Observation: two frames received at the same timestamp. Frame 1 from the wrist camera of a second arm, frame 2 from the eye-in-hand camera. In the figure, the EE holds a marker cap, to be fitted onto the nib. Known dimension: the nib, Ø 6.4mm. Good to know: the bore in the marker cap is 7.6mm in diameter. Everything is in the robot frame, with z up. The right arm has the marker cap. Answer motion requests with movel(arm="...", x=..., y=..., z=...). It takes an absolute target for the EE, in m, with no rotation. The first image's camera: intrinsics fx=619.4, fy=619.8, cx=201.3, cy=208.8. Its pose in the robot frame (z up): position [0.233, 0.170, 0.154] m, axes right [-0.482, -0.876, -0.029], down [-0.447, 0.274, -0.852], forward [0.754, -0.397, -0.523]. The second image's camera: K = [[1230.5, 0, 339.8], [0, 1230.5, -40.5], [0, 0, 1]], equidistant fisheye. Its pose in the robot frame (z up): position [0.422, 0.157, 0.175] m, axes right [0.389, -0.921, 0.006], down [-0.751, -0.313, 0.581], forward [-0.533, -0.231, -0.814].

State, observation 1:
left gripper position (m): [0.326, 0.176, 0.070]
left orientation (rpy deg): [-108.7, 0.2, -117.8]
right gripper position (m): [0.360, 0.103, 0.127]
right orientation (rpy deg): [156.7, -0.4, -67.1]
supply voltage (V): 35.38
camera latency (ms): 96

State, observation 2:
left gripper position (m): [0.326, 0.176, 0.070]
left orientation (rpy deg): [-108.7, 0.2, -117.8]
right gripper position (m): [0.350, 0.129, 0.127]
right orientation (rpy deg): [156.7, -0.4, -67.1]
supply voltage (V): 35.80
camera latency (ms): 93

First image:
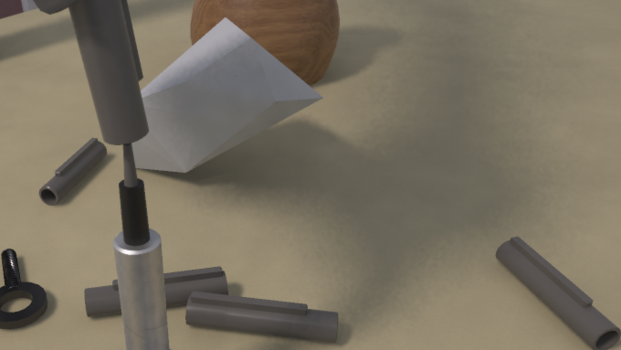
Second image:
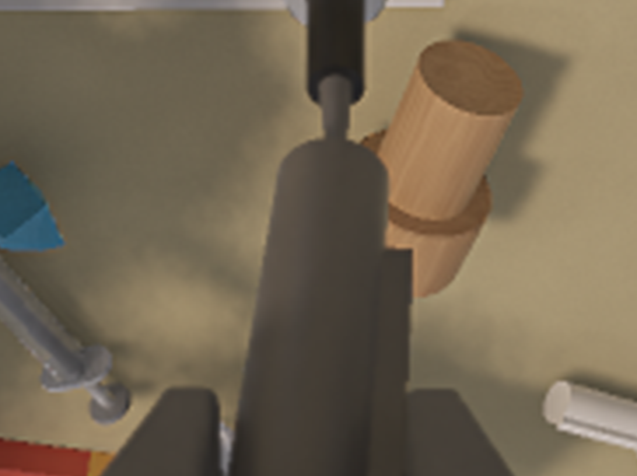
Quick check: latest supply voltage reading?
35.80 V
